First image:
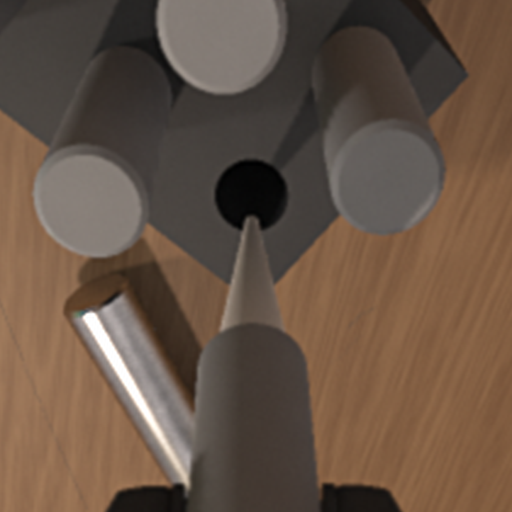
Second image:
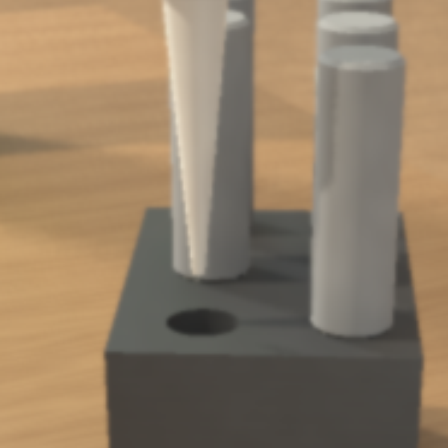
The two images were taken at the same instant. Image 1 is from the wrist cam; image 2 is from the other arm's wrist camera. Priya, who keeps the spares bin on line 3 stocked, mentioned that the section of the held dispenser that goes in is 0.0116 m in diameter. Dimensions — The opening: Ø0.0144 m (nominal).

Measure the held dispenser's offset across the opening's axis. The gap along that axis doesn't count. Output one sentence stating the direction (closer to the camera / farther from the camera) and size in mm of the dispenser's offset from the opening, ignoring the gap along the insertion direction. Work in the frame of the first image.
The dispenser is 0.9 mm farther from the camera.

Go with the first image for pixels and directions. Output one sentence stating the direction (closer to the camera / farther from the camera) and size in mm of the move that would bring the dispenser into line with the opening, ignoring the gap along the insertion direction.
Move it 0.9 mm closer to the camera.
